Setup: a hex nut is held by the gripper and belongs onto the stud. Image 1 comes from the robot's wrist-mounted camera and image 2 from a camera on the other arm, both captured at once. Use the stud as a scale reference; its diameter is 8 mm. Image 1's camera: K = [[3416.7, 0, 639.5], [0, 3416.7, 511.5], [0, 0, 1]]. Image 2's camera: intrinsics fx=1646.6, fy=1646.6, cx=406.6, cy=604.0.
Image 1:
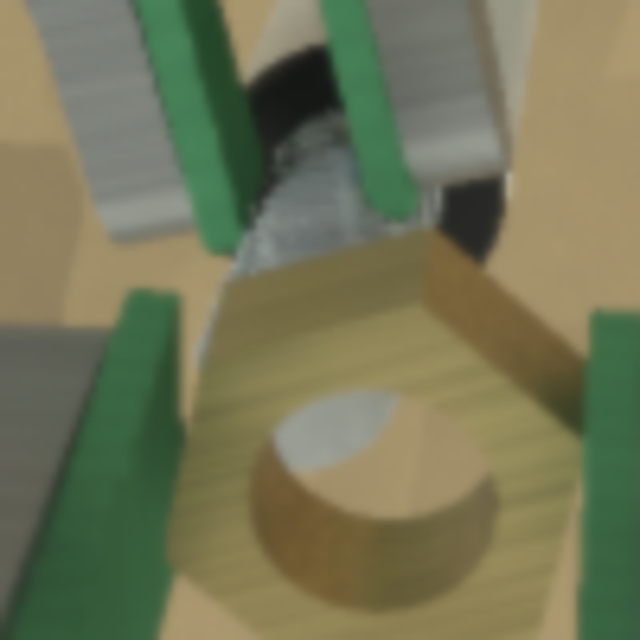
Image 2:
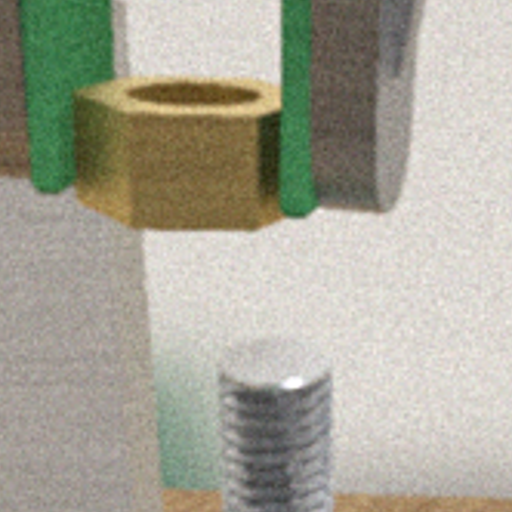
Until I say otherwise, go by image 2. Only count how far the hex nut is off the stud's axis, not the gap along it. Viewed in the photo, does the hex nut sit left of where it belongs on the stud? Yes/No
Yes
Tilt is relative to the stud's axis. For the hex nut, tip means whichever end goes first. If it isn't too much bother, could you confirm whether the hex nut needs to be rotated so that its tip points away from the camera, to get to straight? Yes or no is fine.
Yes
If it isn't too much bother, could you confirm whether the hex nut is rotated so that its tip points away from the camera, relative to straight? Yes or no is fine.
No
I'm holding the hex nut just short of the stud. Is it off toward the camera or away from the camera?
It's off toward the camera.
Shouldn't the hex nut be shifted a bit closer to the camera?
No
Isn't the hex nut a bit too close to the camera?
Yes
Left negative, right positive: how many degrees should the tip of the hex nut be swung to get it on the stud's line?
2°
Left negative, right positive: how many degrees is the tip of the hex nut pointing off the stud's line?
-2°
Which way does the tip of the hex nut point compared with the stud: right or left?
Left
